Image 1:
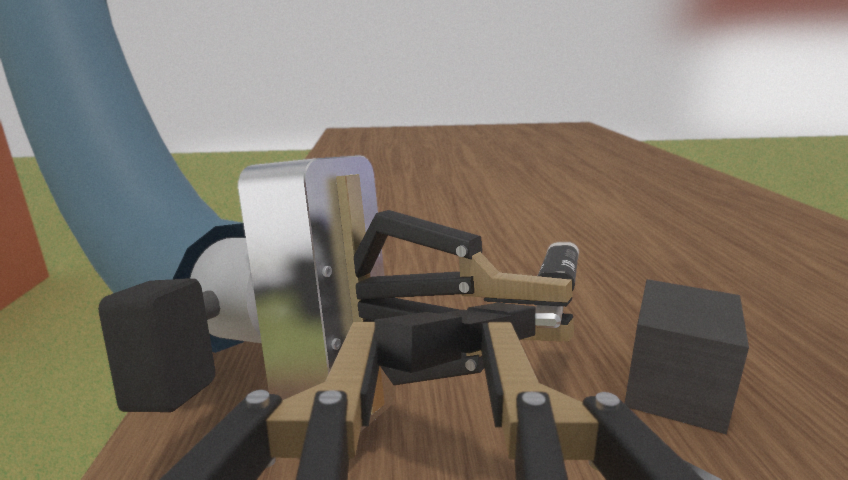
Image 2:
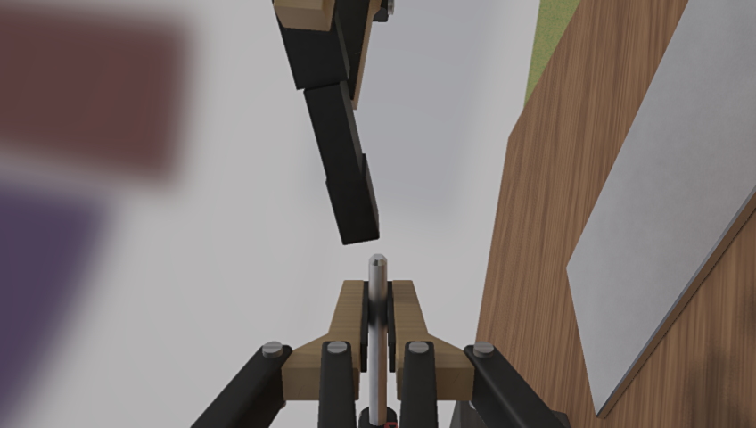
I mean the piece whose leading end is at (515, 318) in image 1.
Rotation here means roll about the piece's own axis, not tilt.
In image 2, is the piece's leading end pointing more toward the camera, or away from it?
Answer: Away
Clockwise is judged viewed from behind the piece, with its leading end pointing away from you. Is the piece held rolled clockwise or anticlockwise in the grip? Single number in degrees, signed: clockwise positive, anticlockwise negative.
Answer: 0.9
